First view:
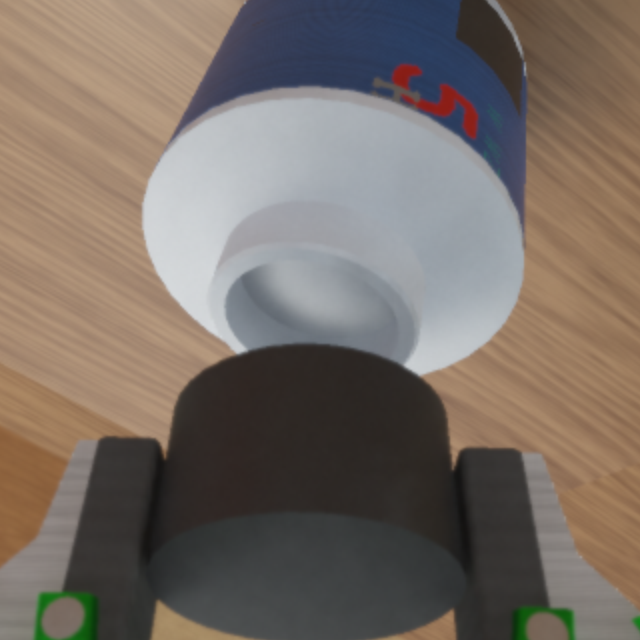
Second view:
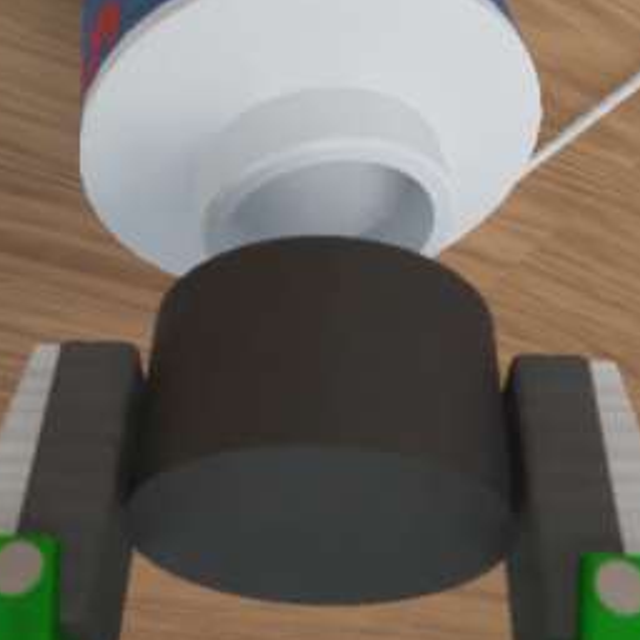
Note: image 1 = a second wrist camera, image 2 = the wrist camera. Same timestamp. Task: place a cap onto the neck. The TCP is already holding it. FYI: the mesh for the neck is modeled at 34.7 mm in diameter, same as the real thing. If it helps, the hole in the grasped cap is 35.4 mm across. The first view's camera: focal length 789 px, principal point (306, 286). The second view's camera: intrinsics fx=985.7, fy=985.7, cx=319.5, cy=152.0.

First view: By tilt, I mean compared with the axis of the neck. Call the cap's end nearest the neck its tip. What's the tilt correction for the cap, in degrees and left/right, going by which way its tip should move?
10° right
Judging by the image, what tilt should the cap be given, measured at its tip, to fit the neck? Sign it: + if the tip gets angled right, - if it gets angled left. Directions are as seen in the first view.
10°
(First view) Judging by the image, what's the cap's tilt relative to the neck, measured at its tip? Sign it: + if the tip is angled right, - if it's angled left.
-10°
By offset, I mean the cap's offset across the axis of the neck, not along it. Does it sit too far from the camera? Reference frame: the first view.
Yes.
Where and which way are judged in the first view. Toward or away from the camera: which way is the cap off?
Away from the camera
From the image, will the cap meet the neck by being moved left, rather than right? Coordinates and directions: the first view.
Yes
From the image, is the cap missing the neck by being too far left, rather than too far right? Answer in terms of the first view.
No
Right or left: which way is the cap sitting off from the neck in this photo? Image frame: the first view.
right
